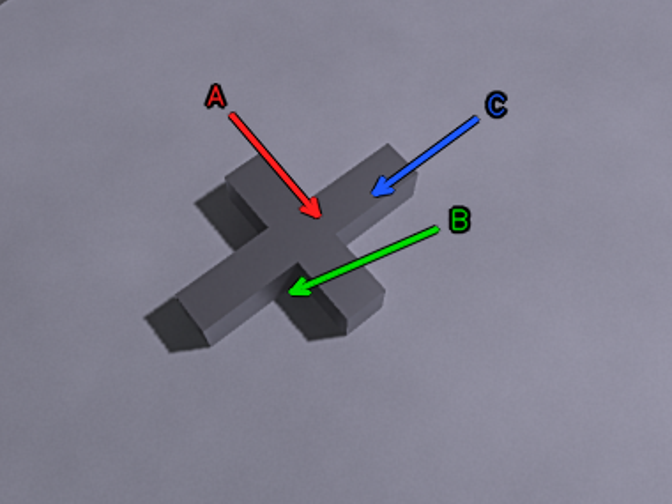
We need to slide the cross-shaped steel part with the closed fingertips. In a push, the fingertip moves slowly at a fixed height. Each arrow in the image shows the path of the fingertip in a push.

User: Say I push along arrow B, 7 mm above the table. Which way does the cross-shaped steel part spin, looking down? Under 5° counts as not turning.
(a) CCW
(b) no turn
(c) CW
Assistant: c
